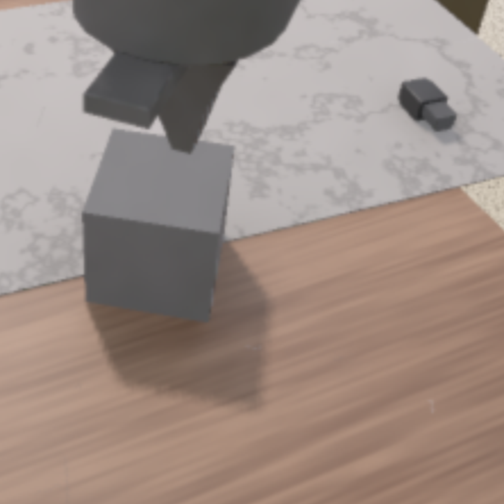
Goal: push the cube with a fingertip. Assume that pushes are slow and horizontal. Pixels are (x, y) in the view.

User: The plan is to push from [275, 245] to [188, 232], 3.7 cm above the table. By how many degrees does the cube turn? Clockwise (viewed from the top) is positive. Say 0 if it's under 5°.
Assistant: 14
